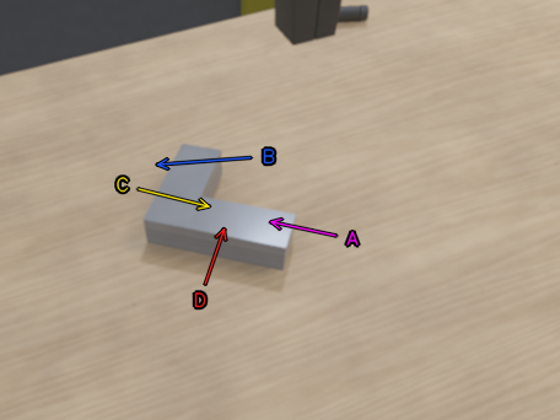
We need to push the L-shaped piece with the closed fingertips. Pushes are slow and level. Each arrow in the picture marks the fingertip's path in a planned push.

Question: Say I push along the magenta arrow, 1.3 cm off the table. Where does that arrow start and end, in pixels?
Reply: From [335, 235] to [271, 221]

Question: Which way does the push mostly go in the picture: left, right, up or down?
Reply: left

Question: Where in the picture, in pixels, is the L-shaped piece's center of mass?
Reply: [209, 211]

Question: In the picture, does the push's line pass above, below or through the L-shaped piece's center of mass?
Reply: Through it

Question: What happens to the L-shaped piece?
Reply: It slides along with almost no turn.
